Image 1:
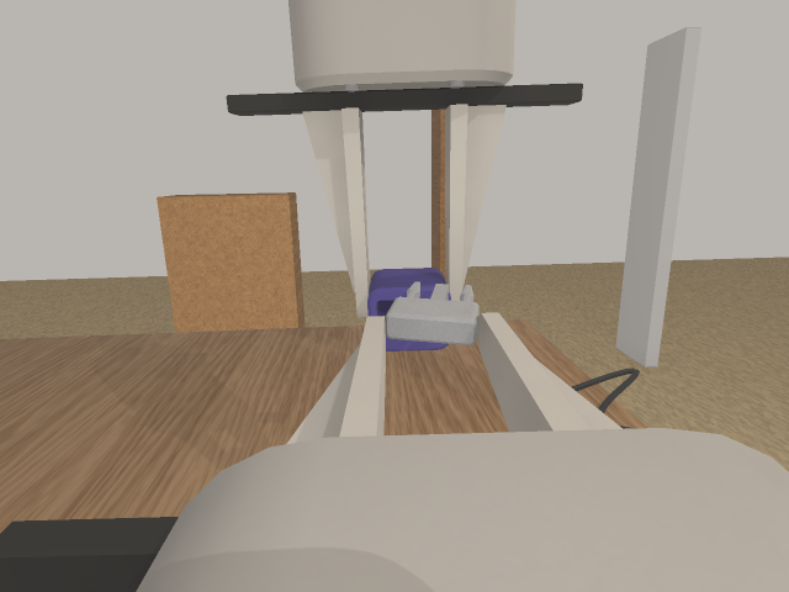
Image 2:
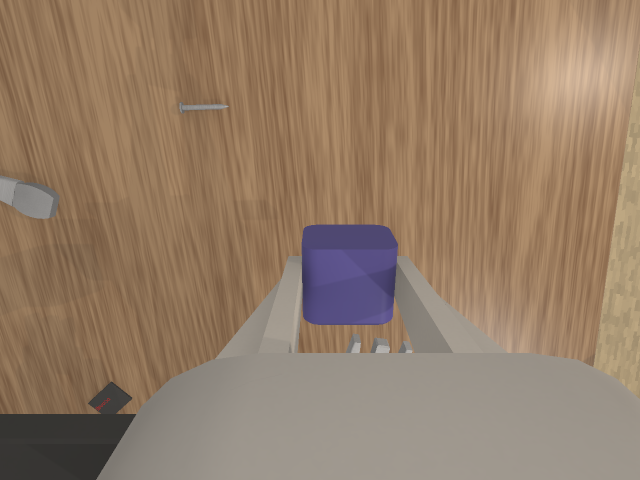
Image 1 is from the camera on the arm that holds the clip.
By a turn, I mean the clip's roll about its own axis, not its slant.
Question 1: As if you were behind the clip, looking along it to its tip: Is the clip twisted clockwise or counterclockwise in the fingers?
Clockwise

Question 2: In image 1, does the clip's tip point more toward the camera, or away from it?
Away

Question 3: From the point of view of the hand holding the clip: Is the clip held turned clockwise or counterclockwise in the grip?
Clockwise
